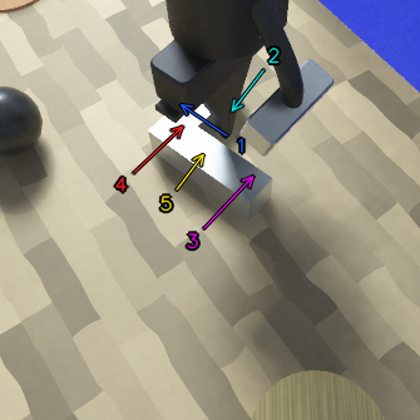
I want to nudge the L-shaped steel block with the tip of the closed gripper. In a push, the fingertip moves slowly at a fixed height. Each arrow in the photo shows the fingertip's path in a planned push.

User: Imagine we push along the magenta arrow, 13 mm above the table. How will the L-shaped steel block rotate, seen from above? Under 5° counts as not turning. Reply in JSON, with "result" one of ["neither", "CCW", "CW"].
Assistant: {"result": "CCW"}
